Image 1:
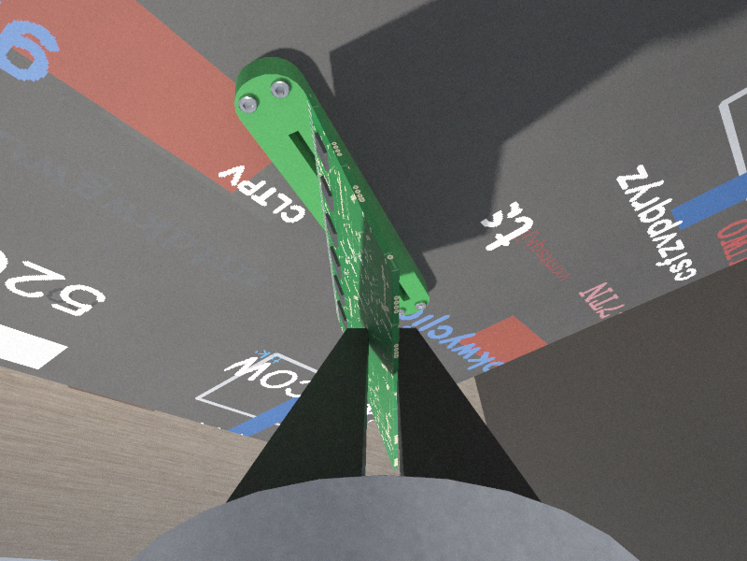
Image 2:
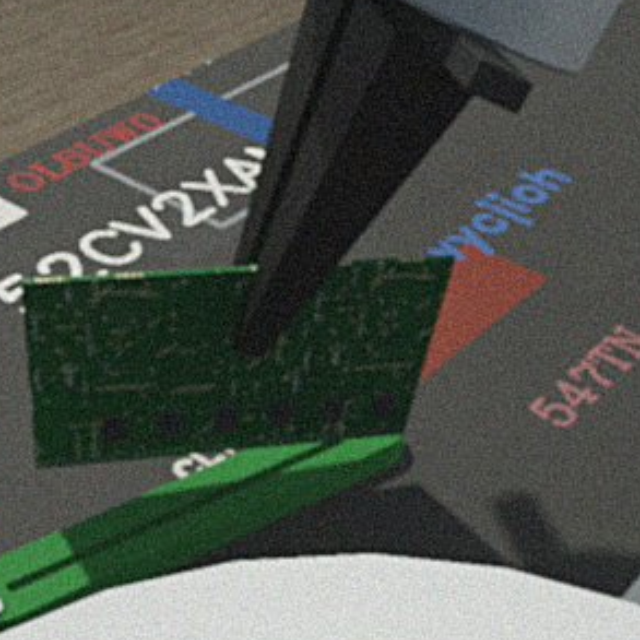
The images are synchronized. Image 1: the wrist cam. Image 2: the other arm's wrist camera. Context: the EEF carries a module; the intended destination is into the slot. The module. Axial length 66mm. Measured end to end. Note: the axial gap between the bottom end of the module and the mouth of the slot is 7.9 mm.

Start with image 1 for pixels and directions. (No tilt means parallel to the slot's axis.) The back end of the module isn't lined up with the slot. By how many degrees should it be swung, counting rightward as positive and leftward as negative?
-12°
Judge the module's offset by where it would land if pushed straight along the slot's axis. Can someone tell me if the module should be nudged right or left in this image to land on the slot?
It should be nudged right.
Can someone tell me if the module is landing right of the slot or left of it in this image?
It's landing left of it.
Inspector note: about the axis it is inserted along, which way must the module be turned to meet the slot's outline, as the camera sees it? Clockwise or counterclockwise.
counterclockwise
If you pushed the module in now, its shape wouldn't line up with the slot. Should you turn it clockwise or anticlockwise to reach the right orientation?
Turn it anticlockwise.
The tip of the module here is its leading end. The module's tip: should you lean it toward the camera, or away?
toward
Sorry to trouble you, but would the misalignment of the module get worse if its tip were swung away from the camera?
Yes
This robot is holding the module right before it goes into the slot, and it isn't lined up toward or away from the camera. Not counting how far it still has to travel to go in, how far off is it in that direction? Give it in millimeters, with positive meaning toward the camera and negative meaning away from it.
+13.2 mm
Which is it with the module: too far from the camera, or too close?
Too close to the camera, 13.2 mm.
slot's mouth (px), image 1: (361, 232)
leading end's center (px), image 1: (327, 227)
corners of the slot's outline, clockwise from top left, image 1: (289, 137), (299, 133), (409, 298), (402, 300)
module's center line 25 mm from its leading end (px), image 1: (349, 281)
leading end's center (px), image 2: (226, 449)
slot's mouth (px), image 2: (185, 508)
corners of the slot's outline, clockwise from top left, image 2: (7, 582), (334, 437), (341, 443), (13, 591)
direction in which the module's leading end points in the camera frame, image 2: [-0.16, 0.57, 0.81]
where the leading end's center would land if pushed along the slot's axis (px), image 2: (227, 471)
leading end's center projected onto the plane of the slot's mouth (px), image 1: (325, 210)
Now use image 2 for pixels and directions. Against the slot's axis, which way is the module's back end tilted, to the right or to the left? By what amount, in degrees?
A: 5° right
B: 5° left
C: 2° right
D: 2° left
A
